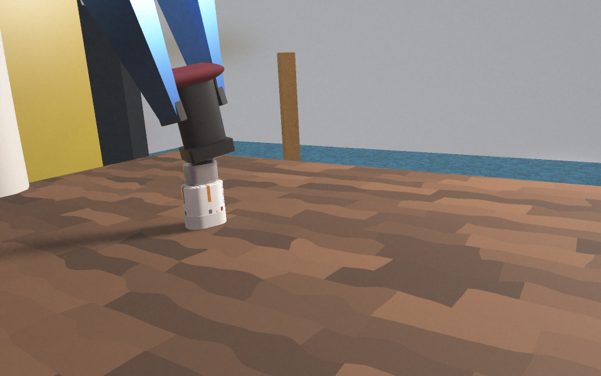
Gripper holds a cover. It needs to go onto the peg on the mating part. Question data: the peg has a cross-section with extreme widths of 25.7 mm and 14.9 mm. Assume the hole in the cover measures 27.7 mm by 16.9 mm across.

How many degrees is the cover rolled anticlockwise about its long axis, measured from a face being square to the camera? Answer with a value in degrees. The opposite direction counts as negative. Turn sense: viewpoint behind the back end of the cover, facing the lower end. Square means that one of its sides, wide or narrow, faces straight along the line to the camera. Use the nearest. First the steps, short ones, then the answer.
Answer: Across its lower end, its midline runs from [186, 161] to [229, 148]
Square to the camera, that would run from [185, 160] to [231, 150]
So it's rolled about 20° anticlockwise
=> 20
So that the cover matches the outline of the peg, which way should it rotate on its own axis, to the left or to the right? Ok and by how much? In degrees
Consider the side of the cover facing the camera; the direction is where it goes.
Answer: Right, 4°
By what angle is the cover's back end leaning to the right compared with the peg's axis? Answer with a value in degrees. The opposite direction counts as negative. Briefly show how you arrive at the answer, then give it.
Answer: Lower end at [208, 155]
50 mm back along its center line: [192, 87]
If it were straight, that would be at [201, 86]
The difference has a component of 9.5 px to the left
At about 1.43 px/mm, that's 9.5 / 1.43 = 6.6 mm
Its back end leans asin(6.6 / 50) = 8° that way, so its lower end points to the right
=> -8
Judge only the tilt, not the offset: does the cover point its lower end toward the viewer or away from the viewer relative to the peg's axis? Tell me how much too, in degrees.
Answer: Away, 4°
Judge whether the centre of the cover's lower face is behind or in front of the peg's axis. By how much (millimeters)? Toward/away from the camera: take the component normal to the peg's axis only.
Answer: Can't tell exactly from this view: somewhere between 13.0 mm in front and 5.0 mm behind. A closer look or another angle would help.
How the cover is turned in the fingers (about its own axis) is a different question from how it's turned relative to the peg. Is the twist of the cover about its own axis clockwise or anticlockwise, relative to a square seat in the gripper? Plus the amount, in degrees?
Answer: Clockwise, 29°
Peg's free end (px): [199, 160]
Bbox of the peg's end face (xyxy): [185, 157, 213, 162]
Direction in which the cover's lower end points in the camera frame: [0.16, 0.93, 0.34]
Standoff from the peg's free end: 2.9 mm
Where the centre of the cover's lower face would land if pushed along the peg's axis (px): [208, 158]
